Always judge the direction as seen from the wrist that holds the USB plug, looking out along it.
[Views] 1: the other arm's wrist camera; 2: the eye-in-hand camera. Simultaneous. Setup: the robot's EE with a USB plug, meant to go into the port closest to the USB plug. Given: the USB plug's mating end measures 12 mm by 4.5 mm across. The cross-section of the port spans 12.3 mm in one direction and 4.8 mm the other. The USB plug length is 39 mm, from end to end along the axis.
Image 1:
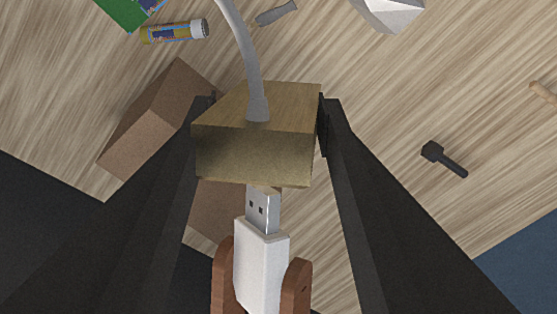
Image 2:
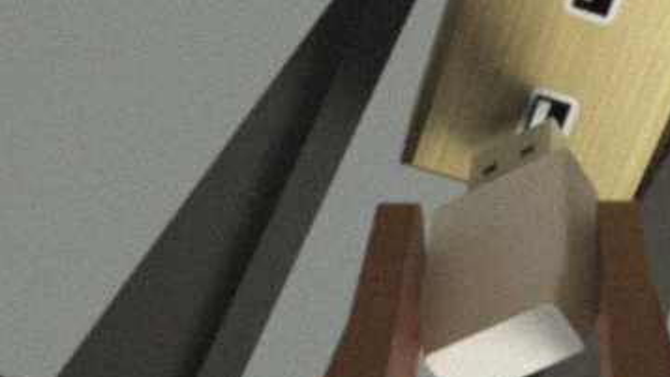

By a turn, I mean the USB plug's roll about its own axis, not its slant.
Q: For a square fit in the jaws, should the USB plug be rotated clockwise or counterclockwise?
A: Clockwise

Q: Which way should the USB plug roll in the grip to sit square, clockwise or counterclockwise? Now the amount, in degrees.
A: Clockwise, 29°
